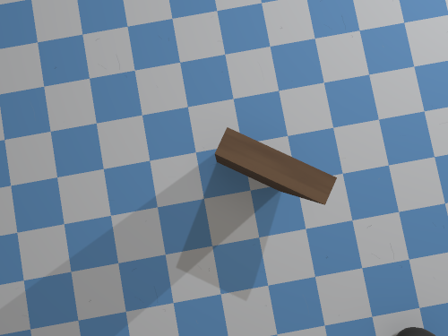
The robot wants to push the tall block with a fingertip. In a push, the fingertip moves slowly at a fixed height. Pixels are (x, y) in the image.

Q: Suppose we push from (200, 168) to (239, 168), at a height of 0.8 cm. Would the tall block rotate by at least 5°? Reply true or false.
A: true
